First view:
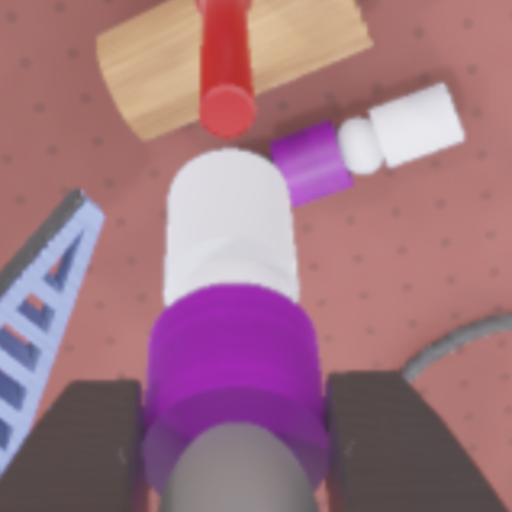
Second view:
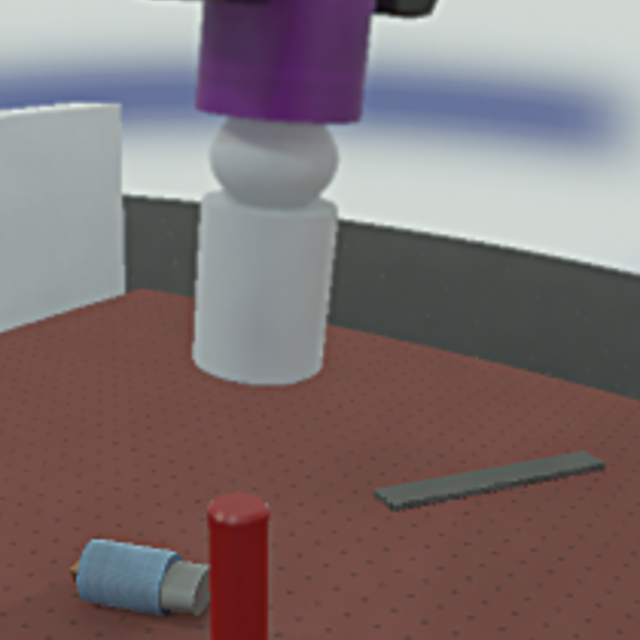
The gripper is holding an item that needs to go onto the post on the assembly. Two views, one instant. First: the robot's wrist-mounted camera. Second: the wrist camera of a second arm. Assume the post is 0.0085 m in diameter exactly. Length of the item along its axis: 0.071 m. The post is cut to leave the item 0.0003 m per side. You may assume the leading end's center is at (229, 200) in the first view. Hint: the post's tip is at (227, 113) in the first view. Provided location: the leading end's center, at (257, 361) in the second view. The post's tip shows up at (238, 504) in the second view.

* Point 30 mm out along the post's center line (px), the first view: (229, 206)
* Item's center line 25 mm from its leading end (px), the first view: (232, 314)
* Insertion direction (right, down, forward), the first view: [-0.02, -0.48, 0.87]
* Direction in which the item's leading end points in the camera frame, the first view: [-0.02, -0.56, 0.83]
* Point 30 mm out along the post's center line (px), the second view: (238, 291)
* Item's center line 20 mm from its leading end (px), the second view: (269, 206)
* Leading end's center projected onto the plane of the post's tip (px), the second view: (255, 513)
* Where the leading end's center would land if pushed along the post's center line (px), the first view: (227, 135)
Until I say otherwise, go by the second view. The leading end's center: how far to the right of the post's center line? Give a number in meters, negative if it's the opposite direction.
0.0024
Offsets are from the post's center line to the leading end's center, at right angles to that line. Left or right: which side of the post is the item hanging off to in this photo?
right
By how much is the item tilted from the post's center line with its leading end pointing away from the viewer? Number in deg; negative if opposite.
4
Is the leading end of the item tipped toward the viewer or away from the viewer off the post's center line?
Away
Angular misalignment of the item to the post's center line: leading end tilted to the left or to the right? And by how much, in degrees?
3° left
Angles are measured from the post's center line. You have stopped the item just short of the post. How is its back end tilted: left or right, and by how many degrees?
Right, 3°
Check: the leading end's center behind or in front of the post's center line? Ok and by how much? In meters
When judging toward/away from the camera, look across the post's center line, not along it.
0.0027 m in front
